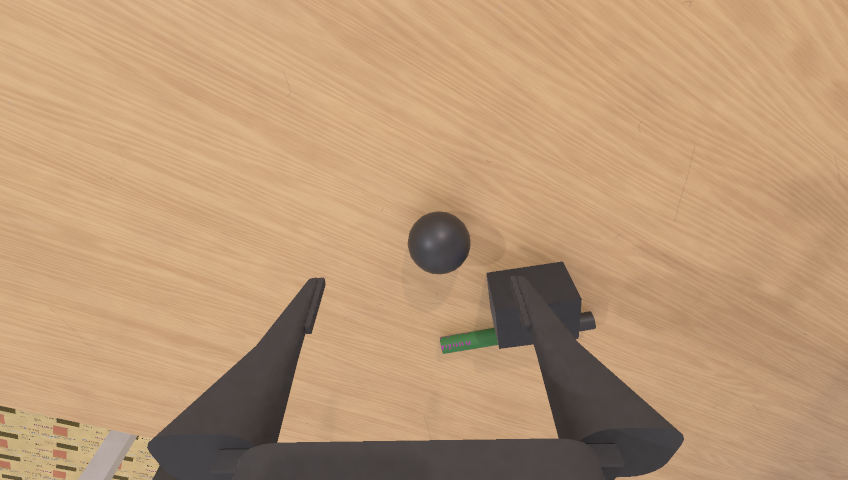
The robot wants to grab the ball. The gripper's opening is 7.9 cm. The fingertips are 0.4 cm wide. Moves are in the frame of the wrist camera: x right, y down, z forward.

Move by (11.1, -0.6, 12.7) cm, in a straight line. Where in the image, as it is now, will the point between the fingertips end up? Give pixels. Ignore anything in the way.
(566, 254)

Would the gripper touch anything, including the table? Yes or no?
No
